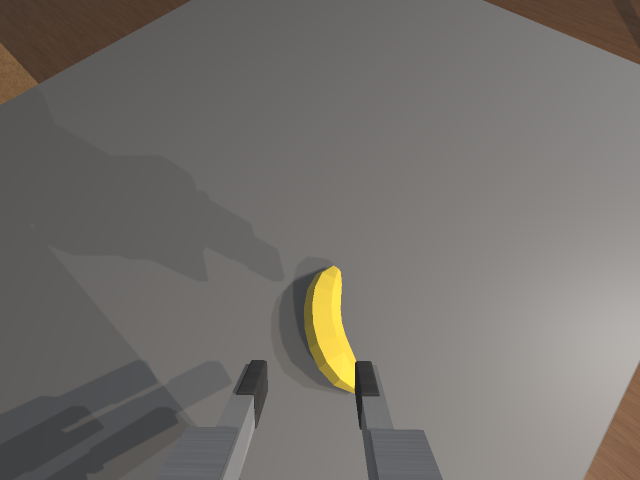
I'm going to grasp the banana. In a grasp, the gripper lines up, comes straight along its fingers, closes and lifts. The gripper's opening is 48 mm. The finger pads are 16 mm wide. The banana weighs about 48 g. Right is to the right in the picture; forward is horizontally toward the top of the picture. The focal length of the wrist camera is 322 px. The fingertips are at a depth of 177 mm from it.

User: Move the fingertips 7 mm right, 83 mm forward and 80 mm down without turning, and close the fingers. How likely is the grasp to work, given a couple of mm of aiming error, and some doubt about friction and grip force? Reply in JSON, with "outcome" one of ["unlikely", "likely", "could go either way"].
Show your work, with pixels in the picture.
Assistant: Open fingertips: [297, 280] and [351, 280]
Their height above the table: 11 mm
Way in: clear.
The fingers overlap it by 25 mm from their tips.
Width at the pads: 30 mm
Once gripped, the pads press on it about 5° from head-on.
Weight: about 48 g
Center of mass: [328, 324]
The pads can hold that.
Answer: {"outcome": "likely"}
